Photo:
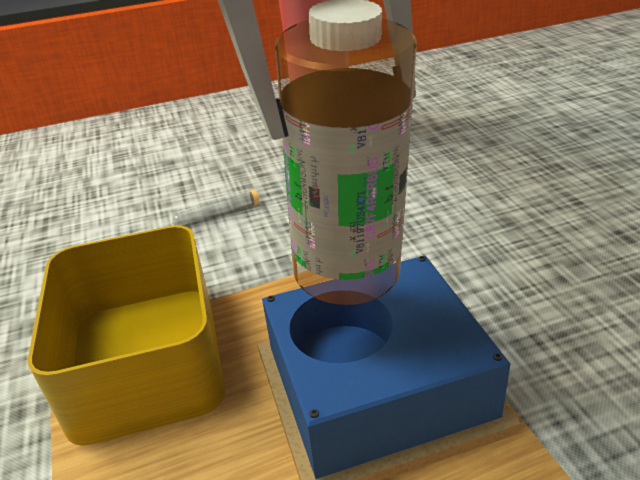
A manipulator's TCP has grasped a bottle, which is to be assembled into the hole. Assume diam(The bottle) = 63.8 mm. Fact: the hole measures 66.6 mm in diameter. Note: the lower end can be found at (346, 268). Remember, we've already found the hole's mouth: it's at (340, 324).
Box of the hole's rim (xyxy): [289, 290, 392, 363]
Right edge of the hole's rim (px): (392, 320)
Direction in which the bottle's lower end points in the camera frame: [0.03, 0.77, 0.63]
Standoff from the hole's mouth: 45.5 mm
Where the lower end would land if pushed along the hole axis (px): (350, 324)
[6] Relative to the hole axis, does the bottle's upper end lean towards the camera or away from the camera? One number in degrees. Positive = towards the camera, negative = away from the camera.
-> 3.6
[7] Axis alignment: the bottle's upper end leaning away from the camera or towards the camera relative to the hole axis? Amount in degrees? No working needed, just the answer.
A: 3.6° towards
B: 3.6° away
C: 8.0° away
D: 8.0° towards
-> A
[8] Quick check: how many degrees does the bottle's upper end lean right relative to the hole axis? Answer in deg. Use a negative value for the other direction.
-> 2.6
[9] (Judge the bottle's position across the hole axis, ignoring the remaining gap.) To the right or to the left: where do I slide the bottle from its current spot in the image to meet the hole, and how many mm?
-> To the left, 6.0 mm
